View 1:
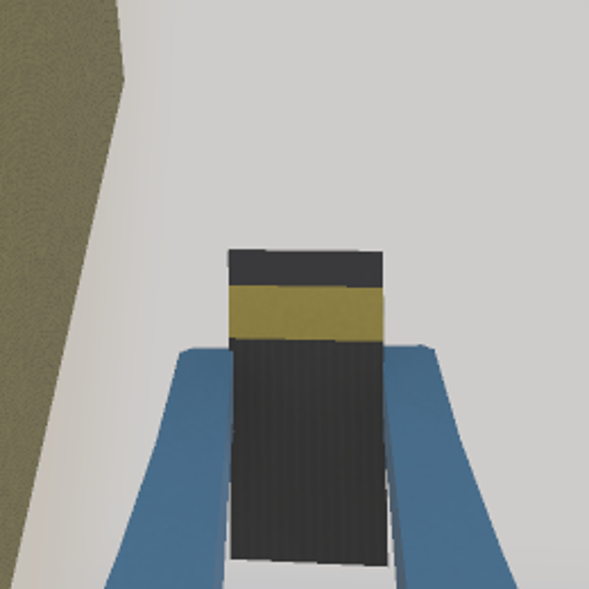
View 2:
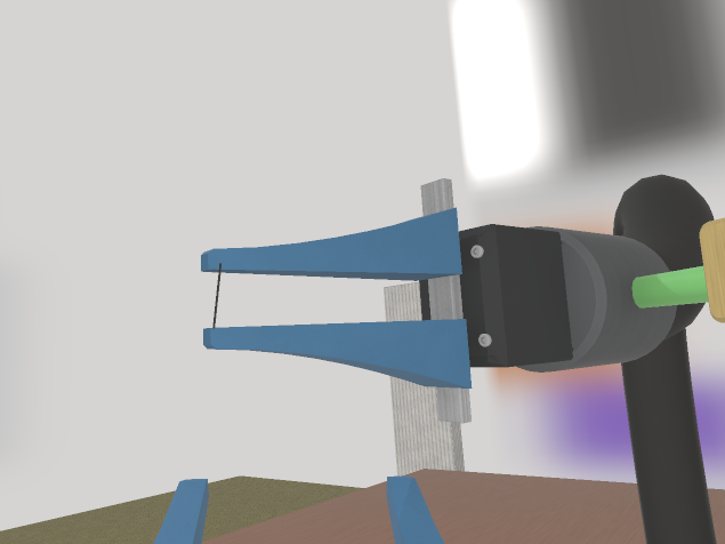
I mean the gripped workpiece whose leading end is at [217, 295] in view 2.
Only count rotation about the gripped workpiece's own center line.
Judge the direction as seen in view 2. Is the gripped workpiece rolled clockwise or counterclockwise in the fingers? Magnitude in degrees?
8° clockwise
